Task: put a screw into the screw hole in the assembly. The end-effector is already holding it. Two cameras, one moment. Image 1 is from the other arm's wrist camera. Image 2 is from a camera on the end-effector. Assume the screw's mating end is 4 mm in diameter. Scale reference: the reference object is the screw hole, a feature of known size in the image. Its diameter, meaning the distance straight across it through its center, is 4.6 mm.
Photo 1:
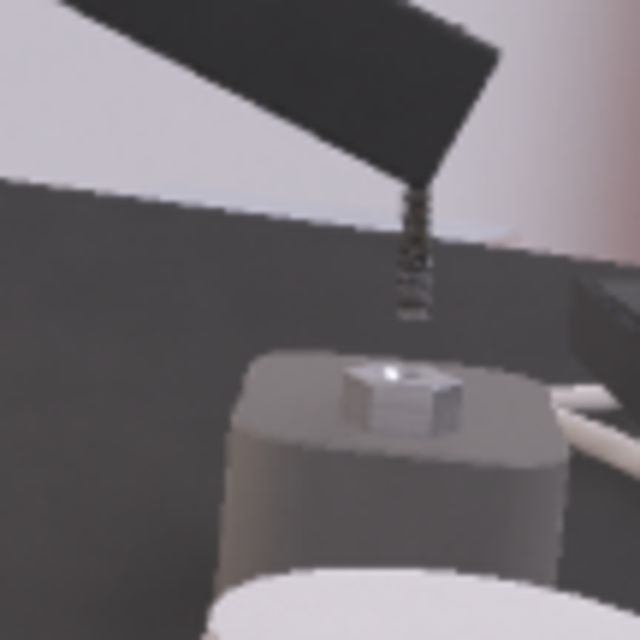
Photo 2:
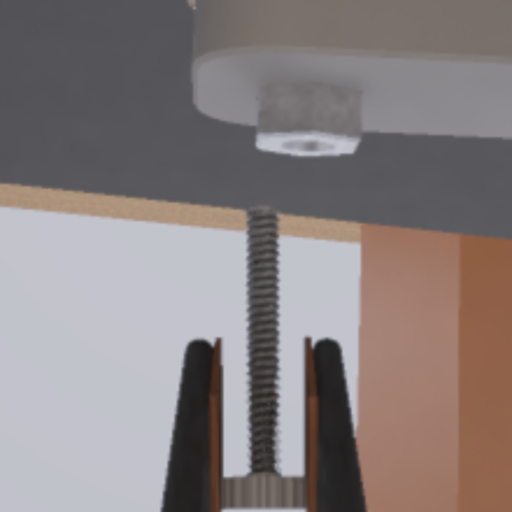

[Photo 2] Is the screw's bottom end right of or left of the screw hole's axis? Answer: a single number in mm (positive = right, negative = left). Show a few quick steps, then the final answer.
Tip at (262, 209), screw hole at (307, 146)
Gap along the axis ≈ 7.6 mm
Pushed straight in, it lands at (265, 144)
Its miss has a component of 42.0 px left
Scale that way ≈ 8.67 px/mm
Offset = 42.0 / 8.67 = 4.8 mm
Answer: -4.8

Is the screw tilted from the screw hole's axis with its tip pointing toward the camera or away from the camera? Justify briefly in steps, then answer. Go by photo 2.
If it were straight, the screw would be seen about 81° from end-on
It's seen about 77° from end-on
Its back end leans 81 - 77 = 4° toward the camera, so its tip points away from the camera
Answer: Away

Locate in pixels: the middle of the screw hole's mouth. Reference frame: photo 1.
(403, 374)

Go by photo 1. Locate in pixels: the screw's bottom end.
(413, 317)

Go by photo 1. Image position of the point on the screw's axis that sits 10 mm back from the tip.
(415, 228)

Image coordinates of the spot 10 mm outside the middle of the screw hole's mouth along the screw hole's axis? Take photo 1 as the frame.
(412, 289)

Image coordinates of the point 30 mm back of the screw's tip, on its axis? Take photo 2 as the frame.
(263, 483)

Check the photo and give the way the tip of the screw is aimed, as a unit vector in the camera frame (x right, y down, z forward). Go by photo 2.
[-0.01, -0.95, 0.31]

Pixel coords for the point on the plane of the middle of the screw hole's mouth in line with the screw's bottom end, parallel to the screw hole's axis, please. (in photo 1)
(406, 382)

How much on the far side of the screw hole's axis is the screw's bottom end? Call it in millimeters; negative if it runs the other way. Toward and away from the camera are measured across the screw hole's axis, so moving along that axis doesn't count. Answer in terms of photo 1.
-4.8

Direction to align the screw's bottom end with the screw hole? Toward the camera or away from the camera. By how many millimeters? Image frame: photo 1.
Away, 4.8 mm
